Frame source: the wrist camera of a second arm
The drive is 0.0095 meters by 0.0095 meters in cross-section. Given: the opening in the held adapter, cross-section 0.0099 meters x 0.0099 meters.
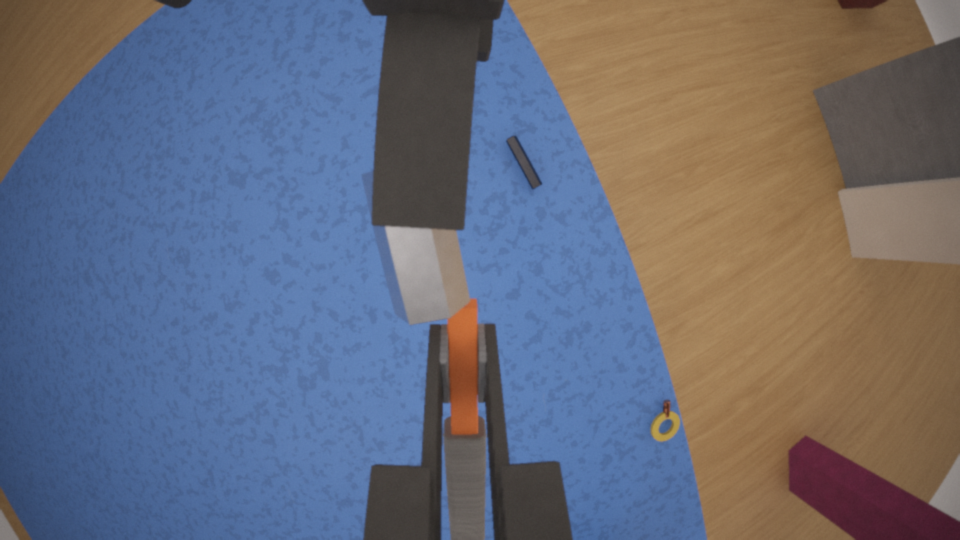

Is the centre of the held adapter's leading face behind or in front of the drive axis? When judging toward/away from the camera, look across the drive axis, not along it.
in front
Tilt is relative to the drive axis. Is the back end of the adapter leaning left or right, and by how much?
Left, 10°
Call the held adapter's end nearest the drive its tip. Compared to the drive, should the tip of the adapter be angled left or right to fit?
Left.
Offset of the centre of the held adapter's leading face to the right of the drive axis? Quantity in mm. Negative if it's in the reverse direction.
-9.2
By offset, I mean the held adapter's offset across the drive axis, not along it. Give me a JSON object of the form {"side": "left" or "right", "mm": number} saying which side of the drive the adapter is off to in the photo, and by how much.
{"side": "left", "mm": 9.2}
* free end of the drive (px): [462, 303]
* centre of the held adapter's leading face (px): [432, 308]
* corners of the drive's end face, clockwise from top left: [447, 298], [476, 298], [477, 308], [446, 308]
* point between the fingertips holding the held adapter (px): [423, 219]
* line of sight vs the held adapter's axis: 69 deg
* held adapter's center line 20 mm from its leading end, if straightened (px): [430, 241]
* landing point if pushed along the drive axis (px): [432, 315]
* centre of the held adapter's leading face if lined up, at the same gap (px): [462, 297]
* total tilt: 10 deg
